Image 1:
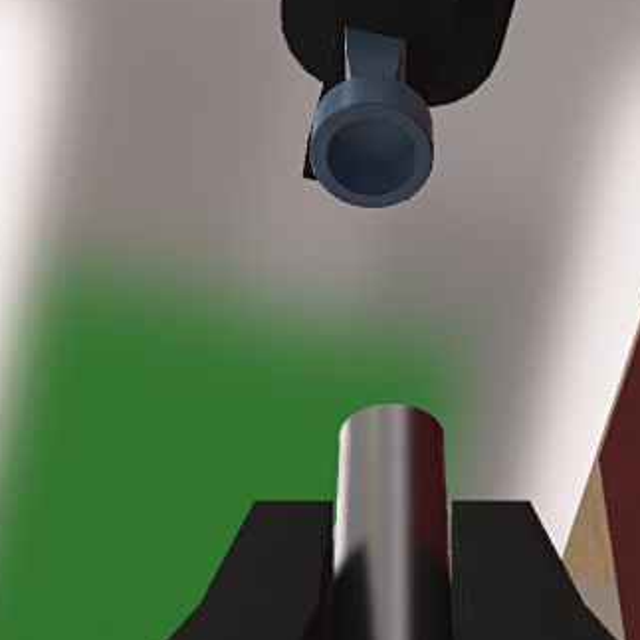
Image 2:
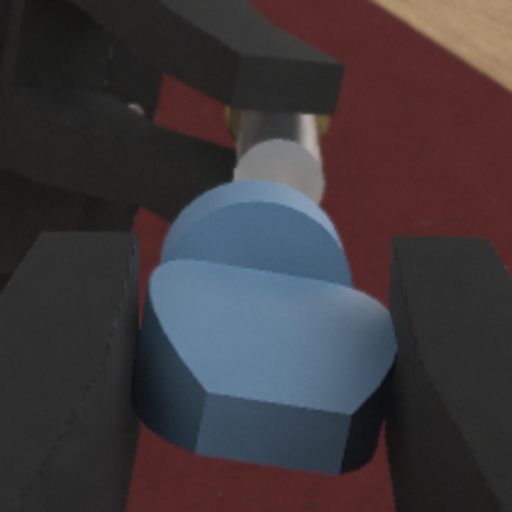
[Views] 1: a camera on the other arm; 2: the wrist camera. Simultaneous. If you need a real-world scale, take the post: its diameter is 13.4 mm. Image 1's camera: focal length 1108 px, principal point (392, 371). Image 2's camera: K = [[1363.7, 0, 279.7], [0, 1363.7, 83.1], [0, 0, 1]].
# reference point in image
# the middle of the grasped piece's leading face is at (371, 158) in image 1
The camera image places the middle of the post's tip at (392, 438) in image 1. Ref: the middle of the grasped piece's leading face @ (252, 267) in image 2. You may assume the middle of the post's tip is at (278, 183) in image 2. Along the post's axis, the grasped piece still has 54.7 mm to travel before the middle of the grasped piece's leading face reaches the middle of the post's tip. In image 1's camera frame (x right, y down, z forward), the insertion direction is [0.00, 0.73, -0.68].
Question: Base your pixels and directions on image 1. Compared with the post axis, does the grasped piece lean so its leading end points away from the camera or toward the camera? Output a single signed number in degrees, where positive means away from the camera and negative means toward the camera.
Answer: -4

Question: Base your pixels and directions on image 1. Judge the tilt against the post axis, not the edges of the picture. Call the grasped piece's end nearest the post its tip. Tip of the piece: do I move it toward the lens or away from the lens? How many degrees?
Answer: Away from the lens, 4°

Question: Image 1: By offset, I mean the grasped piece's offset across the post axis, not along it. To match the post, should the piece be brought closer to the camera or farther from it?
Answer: Farther

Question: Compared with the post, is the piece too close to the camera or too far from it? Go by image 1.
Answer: Too close

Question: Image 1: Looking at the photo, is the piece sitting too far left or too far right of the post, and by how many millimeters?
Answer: Too far left, 3.3 mm

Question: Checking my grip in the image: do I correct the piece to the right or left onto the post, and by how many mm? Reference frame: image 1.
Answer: Right, 3.3 mm
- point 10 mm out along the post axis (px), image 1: (392, 380)
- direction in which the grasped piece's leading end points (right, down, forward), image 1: [-0.02, 0.69, -0.73]
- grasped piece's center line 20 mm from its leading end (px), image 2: (261, 337)
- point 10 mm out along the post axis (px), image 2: (278, 200)
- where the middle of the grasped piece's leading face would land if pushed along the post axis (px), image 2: (258, 157)
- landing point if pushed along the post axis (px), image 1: (366, 419)
